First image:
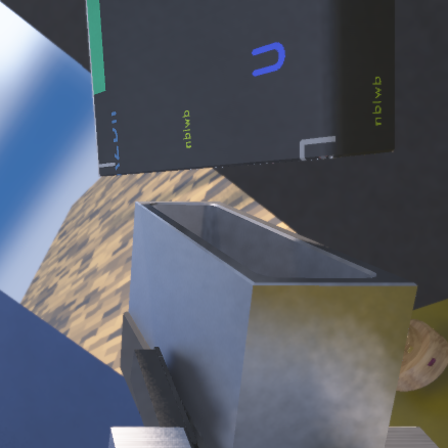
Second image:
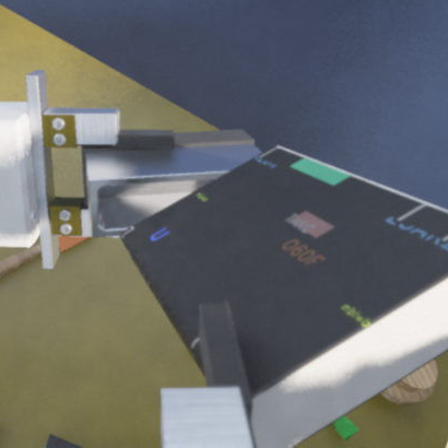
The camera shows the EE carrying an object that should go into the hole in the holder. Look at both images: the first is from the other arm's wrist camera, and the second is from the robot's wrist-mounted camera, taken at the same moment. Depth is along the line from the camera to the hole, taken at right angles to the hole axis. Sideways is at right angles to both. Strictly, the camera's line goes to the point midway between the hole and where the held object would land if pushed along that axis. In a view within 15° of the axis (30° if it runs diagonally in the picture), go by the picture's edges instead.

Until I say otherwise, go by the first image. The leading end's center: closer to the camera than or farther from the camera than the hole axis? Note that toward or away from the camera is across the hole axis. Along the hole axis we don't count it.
farther
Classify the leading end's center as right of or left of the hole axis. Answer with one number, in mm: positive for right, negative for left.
-6
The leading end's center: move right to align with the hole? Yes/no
yes
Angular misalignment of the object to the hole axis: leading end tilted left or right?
right
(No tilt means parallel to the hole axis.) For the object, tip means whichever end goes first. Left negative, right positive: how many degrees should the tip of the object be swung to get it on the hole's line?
-8°
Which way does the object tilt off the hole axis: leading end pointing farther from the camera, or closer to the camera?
closer
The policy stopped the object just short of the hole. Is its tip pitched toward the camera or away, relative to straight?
Its tip is pitched toward the camera.
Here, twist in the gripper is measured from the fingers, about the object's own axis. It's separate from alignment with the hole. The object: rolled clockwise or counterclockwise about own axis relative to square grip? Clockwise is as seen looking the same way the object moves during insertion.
counterclockwise
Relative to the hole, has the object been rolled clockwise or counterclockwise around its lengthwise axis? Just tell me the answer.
counterclockwise
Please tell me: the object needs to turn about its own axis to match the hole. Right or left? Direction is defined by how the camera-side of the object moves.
left
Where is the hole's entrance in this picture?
(231, 229)
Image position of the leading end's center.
(212, 167)
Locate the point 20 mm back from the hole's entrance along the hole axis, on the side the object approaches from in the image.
(240, 147)
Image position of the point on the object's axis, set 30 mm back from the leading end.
(206, 45)
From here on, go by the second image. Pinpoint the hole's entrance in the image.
(185, 203)
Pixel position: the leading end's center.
(207, 207)
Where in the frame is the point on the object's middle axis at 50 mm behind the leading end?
(261, 250)
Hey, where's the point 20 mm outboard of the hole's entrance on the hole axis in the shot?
(195, 221)
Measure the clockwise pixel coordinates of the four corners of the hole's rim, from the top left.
(97, 187), (271, 176), (268, 218), (99, 230)
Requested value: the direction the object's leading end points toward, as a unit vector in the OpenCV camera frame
[-0.24, -0.25, 0.94]
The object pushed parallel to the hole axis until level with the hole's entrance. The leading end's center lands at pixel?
(199, 194)
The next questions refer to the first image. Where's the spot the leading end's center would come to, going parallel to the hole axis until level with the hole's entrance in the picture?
(207, 223)
